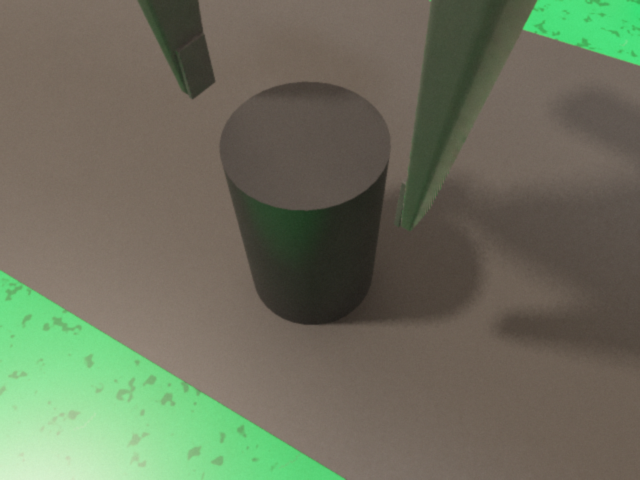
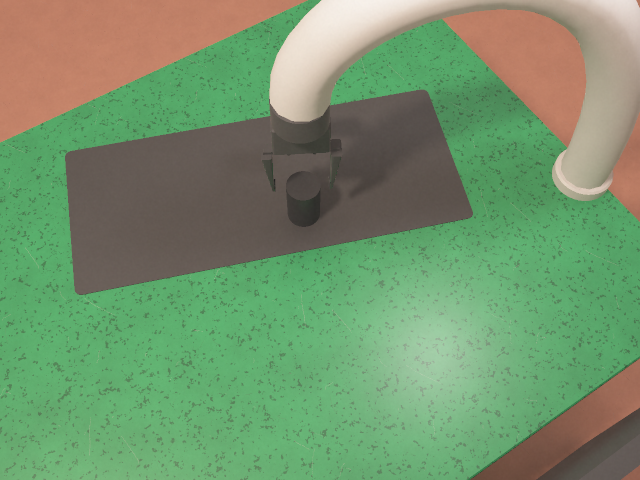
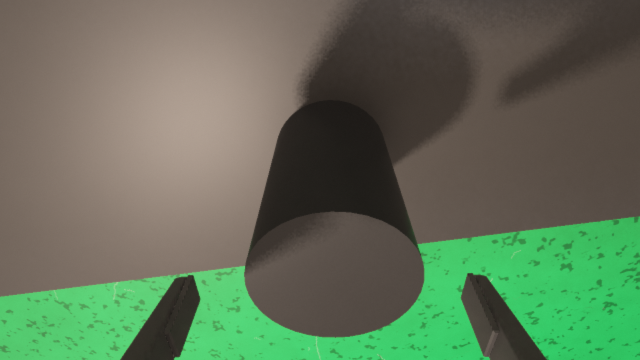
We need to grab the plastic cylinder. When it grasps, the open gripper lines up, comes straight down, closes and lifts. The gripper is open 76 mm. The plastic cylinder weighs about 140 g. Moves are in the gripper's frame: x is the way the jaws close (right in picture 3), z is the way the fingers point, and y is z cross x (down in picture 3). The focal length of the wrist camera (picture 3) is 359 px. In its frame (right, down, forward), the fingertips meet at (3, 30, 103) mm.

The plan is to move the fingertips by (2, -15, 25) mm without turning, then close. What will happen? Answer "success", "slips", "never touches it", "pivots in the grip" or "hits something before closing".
success

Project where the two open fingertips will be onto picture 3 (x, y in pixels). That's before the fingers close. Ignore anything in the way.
(218, 193) and (454, 190)

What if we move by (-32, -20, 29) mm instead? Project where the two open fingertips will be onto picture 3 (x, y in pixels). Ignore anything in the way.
(115, 175) and (347, 172)

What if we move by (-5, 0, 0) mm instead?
(182, 286) and (447, 285)

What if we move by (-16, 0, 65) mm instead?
(205, 171) and (377, 169)

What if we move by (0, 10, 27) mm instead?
(224, 247) and (434, 245)

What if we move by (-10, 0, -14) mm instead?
(143, 329) and (442, 328)

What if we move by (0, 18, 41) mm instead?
(236, 238) and (422, 236)

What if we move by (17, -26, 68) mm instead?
(275, 111) and (463, 108)
